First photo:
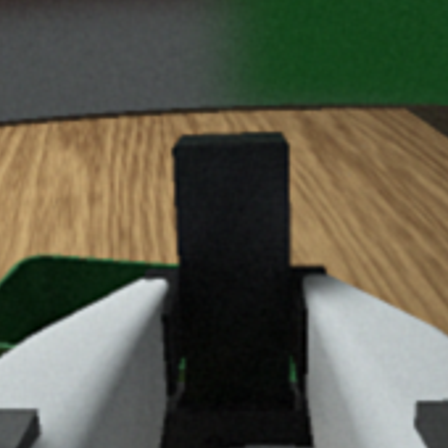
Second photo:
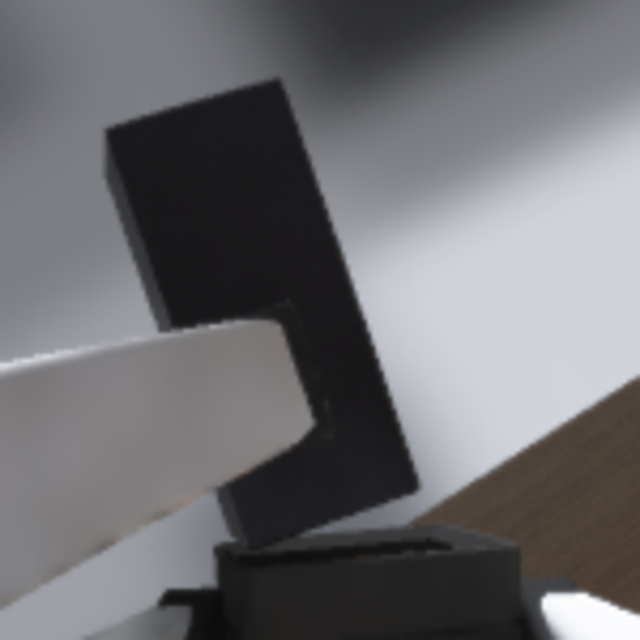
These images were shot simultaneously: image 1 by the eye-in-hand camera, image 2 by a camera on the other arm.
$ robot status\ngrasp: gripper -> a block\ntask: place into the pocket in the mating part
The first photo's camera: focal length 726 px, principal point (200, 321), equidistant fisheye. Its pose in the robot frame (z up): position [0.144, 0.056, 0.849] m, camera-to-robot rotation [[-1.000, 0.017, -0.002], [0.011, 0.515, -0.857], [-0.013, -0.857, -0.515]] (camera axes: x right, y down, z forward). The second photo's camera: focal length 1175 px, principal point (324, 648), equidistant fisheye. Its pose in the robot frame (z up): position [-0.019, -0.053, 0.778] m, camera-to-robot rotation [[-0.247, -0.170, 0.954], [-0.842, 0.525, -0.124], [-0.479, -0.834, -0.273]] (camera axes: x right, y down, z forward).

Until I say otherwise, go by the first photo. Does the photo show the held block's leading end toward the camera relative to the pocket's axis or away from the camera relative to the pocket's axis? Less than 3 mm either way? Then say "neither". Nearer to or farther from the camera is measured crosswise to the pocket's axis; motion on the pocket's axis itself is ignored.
Toward
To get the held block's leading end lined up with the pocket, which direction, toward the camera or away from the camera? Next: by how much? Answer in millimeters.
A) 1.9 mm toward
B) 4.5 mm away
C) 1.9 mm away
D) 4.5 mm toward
B
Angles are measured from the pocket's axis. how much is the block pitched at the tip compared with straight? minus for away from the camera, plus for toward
-15°
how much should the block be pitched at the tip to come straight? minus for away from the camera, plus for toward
+15°
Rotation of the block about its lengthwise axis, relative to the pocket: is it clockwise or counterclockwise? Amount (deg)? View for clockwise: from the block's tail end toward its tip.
0°
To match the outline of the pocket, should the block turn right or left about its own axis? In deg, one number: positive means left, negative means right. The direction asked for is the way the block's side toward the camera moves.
0
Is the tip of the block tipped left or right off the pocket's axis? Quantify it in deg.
Right, 1°
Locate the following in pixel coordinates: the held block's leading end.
(238, 381)
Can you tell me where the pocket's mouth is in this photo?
(238, 394)
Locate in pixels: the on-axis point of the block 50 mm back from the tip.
(231, 167)
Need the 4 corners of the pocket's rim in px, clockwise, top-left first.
(181, 384), (295, 383), (304, 407), (170, 408)
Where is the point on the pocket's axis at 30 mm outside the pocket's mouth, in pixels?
(236, 270)
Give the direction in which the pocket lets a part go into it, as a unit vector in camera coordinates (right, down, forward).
[0.02, 1.00, 0.10]
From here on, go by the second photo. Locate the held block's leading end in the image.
(320, 516)
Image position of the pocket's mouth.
(355, 543)
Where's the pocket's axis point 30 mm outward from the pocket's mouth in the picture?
(339, 322)
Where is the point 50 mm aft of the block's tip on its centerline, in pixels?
(200, 167)
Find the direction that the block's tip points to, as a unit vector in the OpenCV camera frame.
[0.32, 0.92, 0.22]
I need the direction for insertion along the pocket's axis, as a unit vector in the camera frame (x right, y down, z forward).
[0.07, 0.98, 0.19]
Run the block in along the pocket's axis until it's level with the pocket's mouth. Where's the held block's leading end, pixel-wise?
(323, 546)
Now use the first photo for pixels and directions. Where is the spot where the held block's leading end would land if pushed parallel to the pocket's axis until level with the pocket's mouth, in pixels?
(238, 398)
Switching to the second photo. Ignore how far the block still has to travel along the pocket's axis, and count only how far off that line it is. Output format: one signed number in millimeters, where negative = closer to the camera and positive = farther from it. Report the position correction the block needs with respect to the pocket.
1.0
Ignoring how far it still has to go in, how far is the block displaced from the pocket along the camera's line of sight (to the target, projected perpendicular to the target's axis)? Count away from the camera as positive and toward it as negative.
-1.0 mm
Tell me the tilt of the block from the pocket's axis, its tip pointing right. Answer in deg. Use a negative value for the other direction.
15
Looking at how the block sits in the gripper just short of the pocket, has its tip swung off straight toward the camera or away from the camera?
Its tip has swung 2° away from the camera.
